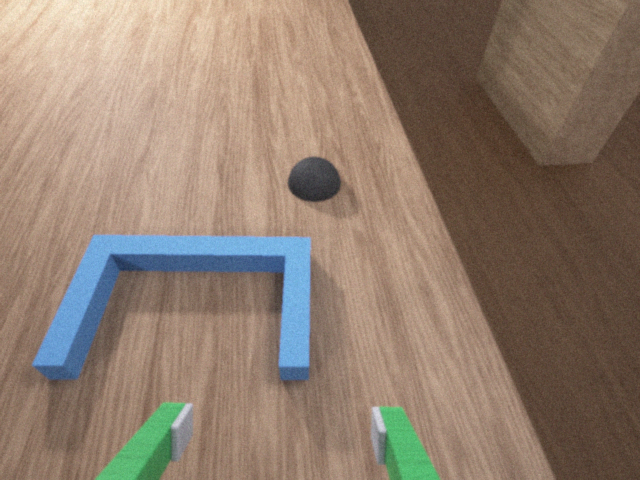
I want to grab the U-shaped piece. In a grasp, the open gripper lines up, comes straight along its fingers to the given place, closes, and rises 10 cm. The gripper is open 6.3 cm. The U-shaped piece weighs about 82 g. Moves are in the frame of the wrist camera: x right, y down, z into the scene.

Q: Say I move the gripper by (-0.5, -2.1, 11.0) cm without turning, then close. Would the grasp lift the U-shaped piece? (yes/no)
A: yes

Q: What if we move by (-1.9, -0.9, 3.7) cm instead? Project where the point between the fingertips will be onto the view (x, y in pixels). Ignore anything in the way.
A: (247, 364)

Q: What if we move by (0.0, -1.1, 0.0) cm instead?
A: (282, 389)
